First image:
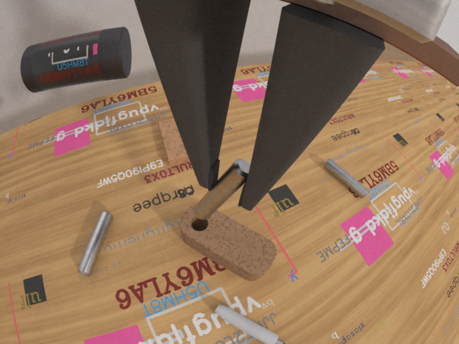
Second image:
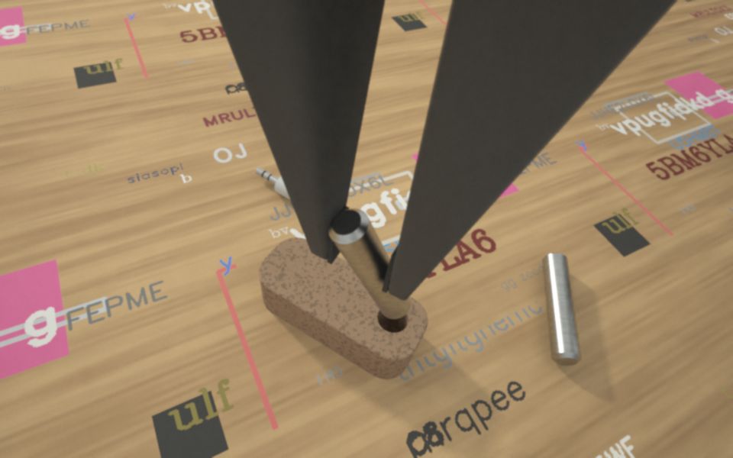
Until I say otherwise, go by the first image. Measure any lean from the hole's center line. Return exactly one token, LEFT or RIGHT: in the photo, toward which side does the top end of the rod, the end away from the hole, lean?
RIGHT
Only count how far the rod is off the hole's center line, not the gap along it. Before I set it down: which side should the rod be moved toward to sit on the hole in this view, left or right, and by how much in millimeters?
Left, 1 millimeter
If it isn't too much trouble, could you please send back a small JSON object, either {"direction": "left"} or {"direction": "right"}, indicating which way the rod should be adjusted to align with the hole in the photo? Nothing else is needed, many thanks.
{"direction": "left"}
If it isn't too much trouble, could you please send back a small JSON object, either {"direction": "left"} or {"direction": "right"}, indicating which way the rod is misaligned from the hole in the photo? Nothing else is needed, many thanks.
{"direction": "right"}
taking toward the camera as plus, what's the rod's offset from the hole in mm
-1 mm
